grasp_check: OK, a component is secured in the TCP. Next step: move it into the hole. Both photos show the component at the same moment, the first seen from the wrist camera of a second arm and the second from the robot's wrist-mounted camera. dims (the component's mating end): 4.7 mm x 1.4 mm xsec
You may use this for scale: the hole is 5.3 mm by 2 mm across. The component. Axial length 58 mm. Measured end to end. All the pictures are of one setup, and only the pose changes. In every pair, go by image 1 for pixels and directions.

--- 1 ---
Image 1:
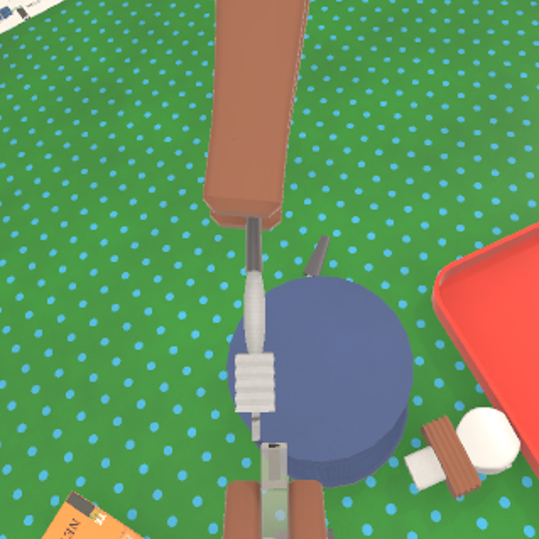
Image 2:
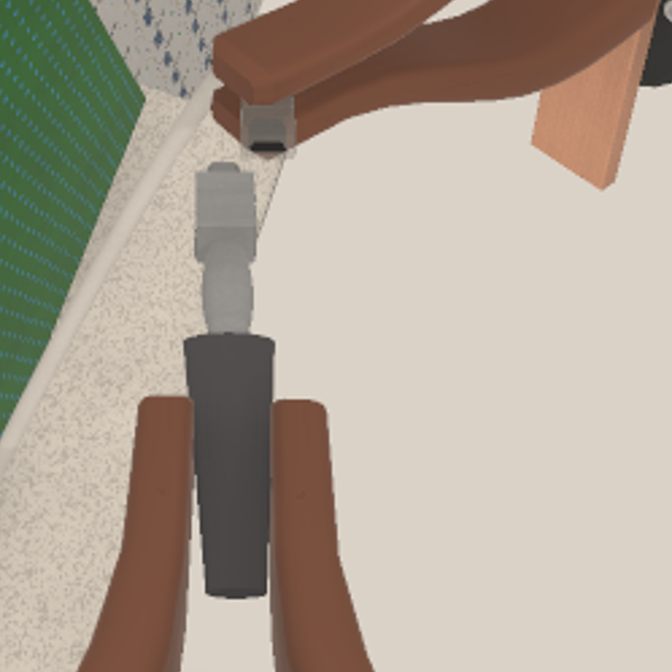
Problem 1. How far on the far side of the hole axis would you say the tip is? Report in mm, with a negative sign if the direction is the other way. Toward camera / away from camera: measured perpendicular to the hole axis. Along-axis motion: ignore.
6
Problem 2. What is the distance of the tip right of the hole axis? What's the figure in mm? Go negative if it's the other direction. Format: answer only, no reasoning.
-3
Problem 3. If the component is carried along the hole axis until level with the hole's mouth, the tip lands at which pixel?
(256, 441)

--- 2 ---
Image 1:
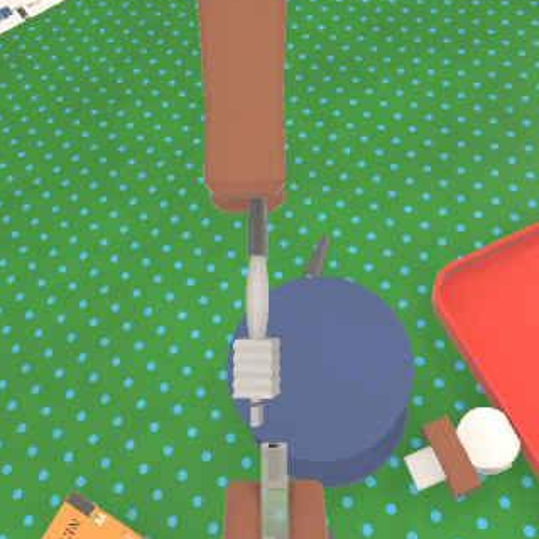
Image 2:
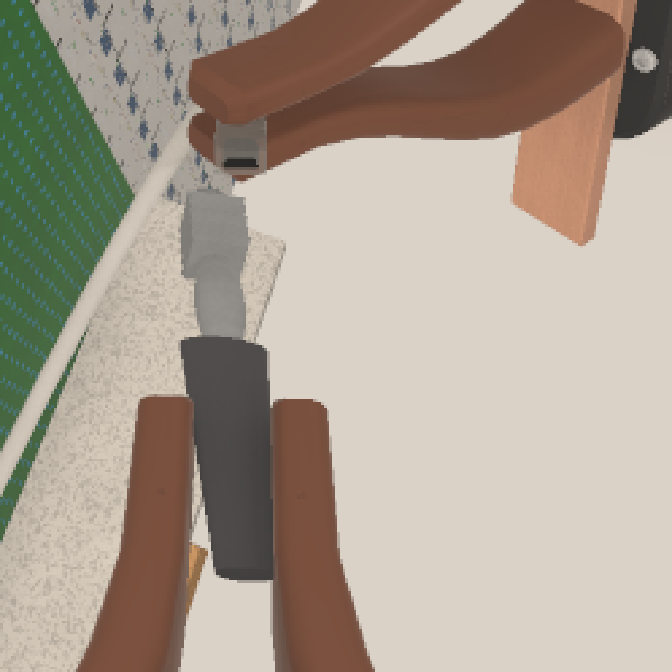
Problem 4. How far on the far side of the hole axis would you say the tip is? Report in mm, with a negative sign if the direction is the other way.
4
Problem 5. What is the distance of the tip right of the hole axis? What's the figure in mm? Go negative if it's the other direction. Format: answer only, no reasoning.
-3
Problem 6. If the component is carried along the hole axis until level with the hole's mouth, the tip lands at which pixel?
(257, 442)

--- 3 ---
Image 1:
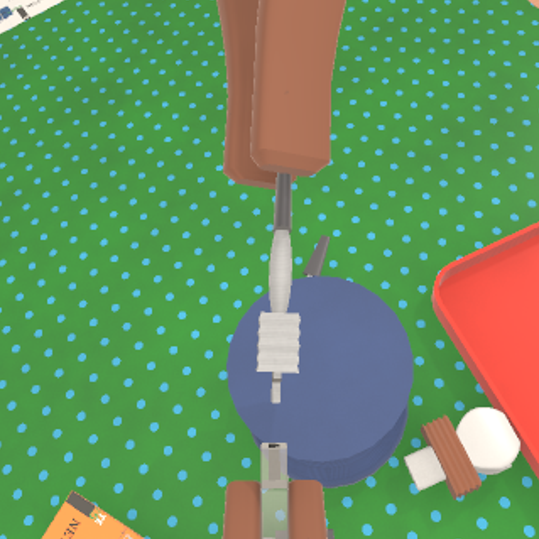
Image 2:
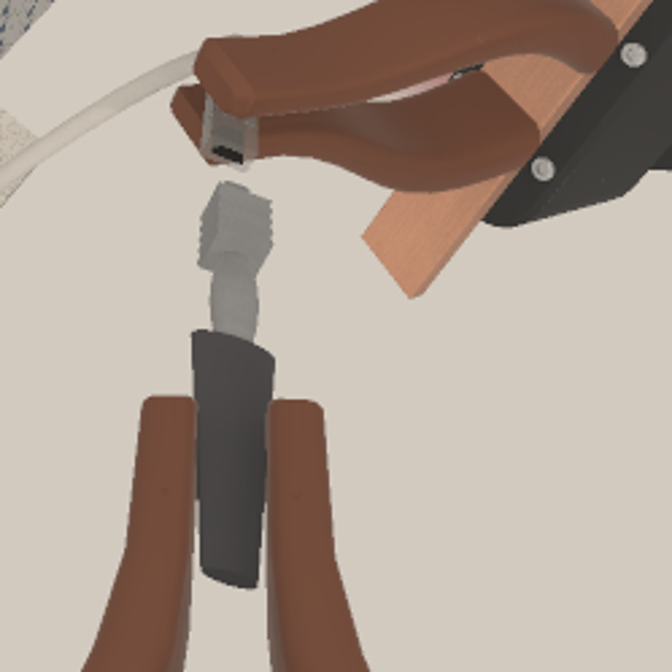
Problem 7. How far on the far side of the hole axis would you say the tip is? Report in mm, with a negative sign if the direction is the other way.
-1
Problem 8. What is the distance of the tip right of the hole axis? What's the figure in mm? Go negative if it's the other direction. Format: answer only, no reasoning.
0
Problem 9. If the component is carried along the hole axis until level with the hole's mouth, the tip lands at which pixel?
(276, 446)

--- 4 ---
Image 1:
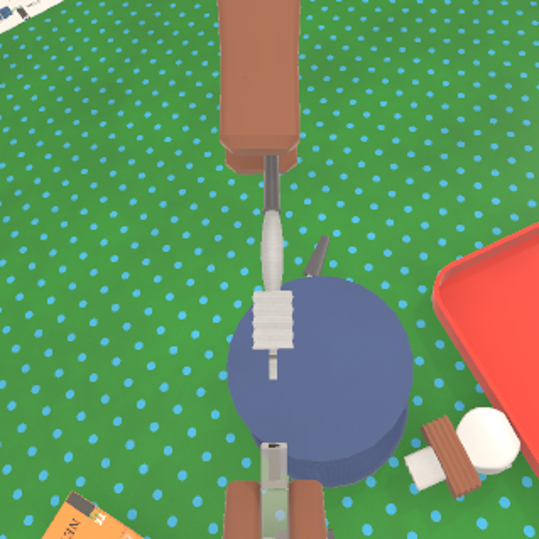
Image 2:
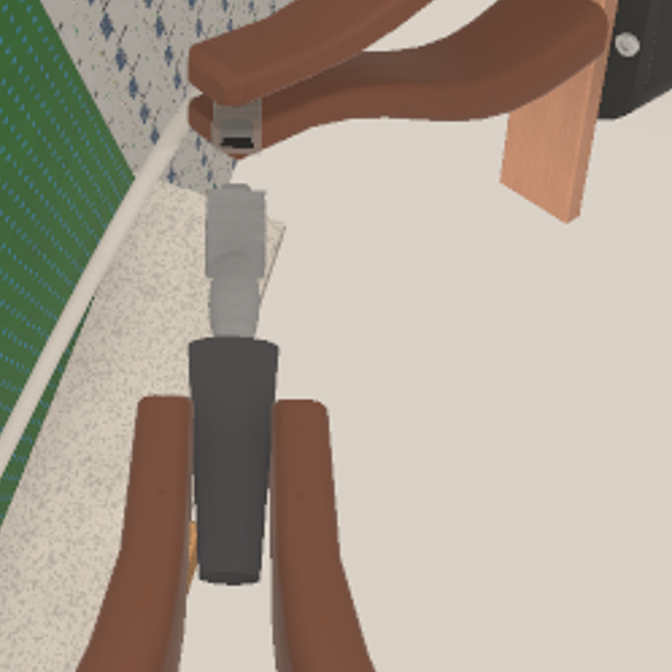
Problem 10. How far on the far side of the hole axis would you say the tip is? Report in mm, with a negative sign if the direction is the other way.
0
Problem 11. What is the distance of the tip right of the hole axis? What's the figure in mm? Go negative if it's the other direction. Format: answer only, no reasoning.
0
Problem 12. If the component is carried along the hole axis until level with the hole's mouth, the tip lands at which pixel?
(274, 445)

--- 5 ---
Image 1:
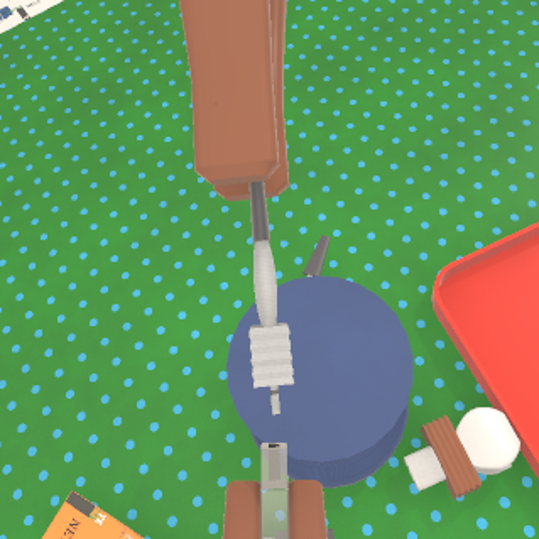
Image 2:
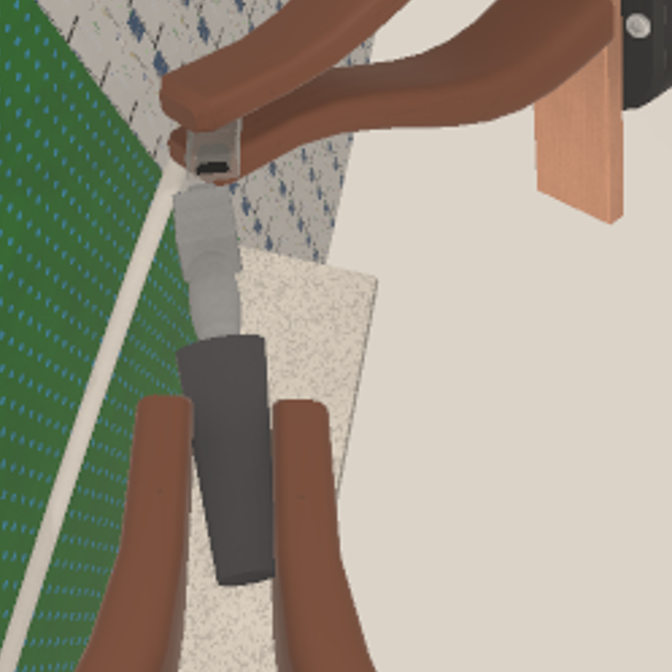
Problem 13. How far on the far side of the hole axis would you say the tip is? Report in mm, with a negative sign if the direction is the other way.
1
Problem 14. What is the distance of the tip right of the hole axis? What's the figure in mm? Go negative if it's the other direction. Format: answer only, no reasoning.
0
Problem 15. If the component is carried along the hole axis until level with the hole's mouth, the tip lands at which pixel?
(276, 444)
